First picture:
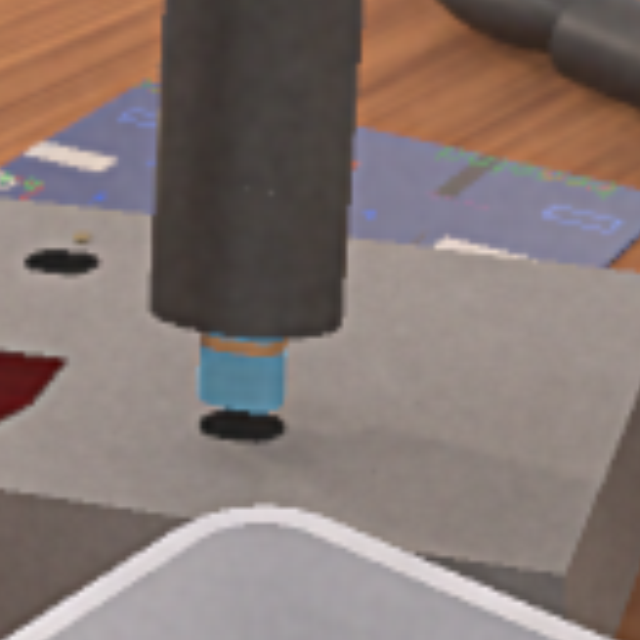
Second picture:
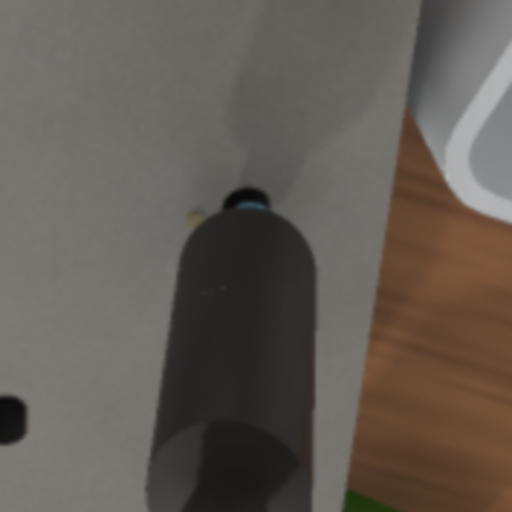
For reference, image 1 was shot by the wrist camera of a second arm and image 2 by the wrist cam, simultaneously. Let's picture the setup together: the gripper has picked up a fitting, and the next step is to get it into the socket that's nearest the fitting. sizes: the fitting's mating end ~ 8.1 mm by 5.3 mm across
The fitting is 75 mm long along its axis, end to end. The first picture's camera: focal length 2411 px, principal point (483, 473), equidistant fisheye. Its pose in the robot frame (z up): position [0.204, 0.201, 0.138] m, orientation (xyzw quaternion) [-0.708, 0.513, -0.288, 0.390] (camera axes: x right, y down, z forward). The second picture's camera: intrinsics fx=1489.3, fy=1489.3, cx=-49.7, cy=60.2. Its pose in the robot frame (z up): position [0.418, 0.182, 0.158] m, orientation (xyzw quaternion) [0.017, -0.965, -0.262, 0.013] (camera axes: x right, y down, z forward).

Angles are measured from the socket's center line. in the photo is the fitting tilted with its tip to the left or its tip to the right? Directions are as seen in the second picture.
right

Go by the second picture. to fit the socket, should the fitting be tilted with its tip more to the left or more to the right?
left

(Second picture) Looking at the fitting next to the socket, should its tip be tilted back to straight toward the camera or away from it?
Its tip should be tilted back toward the camera.

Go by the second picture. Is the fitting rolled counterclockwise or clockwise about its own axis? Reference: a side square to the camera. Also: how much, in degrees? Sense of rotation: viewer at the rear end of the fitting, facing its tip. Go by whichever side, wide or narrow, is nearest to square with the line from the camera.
clockwise, 1°

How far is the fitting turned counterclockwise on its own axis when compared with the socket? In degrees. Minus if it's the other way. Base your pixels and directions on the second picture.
0
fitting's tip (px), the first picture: (240, 401)
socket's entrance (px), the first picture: (242, 425)
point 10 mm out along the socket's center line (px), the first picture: (237, 330)
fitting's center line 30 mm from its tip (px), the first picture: (258, 78)
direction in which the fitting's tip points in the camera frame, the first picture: [-0.08, 0.94, 0.32]
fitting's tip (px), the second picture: (250, 231)
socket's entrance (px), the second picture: (245, 217)
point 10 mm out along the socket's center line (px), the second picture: (262, 273)
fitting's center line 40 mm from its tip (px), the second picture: (227, 499)
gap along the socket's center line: 2.7 mm
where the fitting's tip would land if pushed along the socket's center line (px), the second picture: (245, 217)
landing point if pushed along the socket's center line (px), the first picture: (242, 426)
